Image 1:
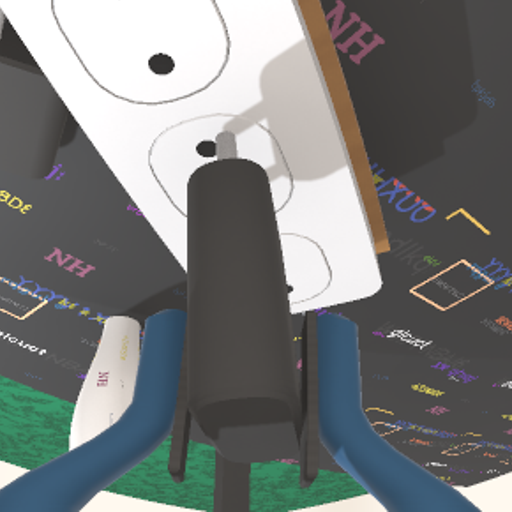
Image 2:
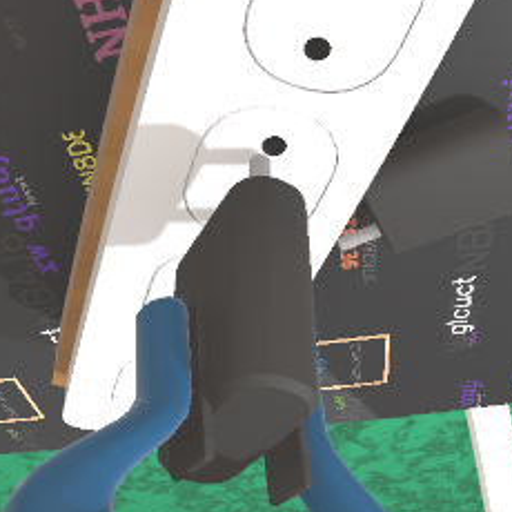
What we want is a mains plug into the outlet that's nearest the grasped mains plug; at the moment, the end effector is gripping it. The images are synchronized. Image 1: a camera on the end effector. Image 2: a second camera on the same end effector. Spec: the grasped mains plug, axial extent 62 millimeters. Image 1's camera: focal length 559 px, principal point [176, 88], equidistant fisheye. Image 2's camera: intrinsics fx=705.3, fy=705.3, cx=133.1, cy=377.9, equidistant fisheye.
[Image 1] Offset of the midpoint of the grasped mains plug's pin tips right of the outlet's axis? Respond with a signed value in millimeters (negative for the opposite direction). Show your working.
Tip at [233, 167], outlet at [222, 176]
Gap along the axis ≈ 1.5 mm
Pushed straight in, it lands at [233, 163]
Its miss has a component of 10.4 px right
Scale that way ≈ 4.29 px/mm
Offset = 10.4 / 4.29 = 2.4 mm
Answer: 2.4

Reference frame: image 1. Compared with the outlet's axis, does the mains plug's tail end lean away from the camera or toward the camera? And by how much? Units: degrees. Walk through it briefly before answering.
Tip at [233, 167]
50 mm back along its center line: [249, 368]
If it were straight, that would be at [232, 371]
The difference has a component of 2.6 px toward the camera
At about 2.3 px/mm, that's 2.6 / 2.3 = 1.1 mm
Its tail end leans asin(1.1 / 50) = 1° that way, so its tip points away from the camera
Answer: Toward, 1 degree

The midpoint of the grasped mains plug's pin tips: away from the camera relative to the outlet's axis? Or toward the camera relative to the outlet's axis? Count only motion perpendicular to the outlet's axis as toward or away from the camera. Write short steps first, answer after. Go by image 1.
Image 1: tip at [233, 167], outlet at [222, 176]
Image 2: tip at [238, 190], outlet at [259, 178]
Let g be the gap along the axis, d the offset away from image 1's camera, and s the offset to the right in image 1
s ≈ 2.4 mm
In image 1 it looks -2.0 mm out along the axis: 0.72 g + 0.69 d - 0.01 s = -2.0
In image 2 it looks 2.1 mm out along the axis: 0.65 g - 0.54 d - 0.54 s = 2.1
Solving: g = 1.5 mm, d = -4.5 mm
Answer: Toward

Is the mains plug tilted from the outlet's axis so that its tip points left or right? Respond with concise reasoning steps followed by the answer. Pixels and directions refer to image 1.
Tip at [233, 167]
50 mm back along its center line: [249, 368]
If it were straight, that would be at [232, 371]
The difference has a component of 16.4 px right
At about 5.88 px/mm, that's 16.4 / 5.88 = 2.8 mm
Its tail end leans asin(2.8 / 50) = 3° that way, so its tip points left
Answer: Left

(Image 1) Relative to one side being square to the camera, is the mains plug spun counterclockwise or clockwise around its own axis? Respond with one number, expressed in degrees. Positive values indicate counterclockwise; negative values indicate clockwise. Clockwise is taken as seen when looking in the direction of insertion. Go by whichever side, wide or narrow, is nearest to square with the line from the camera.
7

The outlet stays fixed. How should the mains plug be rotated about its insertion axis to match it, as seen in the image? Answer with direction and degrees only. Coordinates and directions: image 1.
counterclockwise 10 degrees

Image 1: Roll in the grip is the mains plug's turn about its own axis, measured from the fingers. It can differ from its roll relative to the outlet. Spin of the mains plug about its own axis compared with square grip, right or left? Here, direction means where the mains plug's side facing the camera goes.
Left
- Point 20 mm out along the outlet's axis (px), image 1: [221, 244]
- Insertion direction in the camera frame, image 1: [0.07, -0.60, 0.79]
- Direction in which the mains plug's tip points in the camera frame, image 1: [0.01, -0.58, 0.81]
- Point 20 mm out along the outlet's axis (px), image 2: [266, 243]
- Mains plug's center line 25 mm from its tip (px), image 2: [237, 273]
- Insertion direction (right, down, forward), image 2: [0.05, -0.83, 0.56]
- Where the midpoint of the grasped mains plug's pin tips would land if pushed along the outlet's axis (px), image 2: [238, 186]
